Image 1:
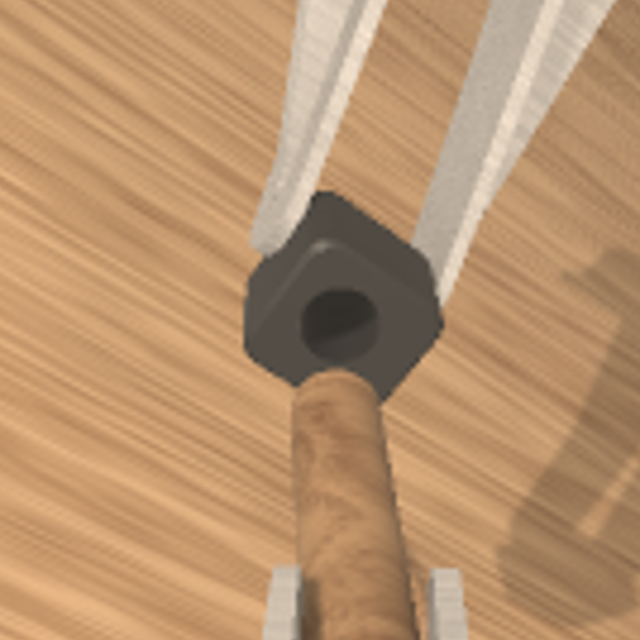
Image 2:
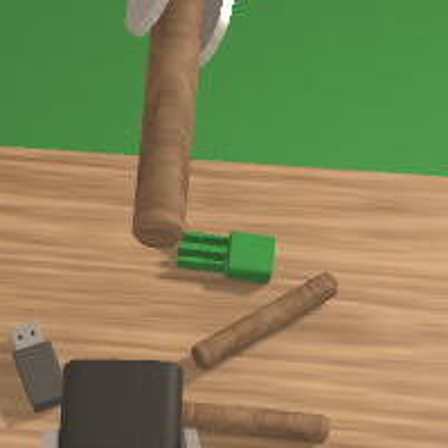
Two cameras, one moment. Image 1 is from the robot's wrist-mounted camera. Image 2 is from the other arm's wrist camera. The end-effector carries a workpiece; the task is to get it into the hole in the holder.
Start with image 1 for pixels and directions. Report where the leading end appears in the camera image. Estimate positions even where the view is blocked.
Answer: [335, 408]

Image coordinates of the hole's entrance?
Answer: [340, 326]

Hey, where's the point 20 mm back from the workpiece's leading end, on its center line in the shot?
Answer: [343, 488]

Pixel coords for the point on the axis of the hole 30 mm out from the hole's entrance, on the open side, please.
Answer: [350, 440]

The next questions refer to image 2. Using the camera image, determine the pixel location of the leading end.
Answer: [157, 238]

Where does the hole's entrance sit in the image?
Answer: [132, 375]

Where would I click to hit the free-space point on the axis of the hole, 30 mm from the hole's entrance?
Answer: [138, 242]

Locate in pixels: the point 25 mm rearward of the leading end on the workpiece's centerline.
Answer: [167, 127]

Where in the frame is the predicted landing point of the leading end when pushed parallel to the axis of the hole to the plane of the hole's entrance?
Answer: [152, 372]

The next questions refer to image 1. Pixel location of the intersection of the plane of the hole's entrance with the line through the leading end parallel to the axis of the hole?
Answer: [326, 297]

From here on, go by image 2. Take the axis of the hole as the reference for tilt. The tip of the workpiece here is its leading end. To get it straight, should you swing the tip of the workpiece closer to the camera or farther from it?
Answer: closer

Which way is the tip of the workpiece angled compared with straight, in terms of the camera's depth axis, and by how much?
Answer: Away from the camera, 5°

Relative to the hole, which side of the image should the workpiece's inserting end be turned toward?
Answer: Right
